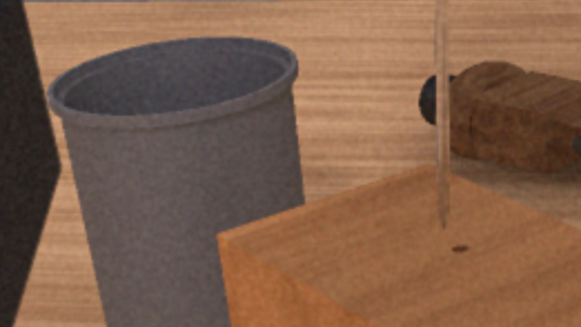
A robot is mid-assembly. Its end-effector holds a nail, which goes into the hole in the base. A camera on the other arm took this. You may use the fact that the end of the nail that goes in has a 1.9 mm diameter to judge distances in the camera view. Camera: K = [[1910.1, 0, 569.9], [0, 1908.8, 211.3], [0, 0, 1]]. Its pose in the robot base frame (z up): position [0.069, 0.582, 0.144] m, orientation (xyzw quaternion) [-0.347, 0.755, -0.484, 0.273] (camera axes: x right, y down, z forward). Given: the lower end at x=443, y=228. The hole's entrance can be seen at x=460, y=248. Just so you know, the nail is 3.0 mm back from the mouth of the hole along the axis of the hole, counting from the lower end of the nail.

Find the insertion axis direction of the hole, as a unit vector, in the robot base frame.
[0.00, 0.00, -1.00]

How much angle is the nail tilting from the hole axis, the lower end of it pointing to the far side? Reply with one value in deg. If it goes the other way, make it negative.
1.6

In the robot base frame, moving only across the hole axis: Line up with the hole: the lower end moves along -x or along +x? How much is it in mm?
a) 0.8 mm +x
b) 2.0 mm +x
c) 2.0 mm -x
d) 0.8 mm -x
c

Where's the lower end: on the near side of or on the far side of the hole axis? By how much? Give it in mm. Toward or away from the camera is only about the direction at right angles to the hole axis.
Far side, 1.1 mm

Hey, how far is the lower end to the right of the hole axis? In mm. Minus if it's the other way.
-2.1

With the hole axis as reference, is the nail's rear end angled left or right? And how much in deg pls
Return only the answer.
Right, 5.3 deg

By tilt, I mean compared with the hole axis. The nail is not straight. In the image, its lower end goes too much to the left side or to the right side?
left

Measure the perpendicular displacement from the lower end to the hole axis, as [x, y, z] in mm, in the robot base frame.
[-2.0, -1.1, 0.0]

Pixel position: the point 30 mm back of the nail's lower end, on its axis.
x=442, y=32

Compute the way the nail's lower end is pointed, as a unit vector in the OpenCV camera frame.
[-0.02, 0.92, 0.40]

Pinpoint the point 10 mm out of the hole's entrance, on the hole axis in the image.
x=453, y=185

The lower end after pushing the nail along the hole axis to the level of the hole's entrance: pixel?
x=445, y=247
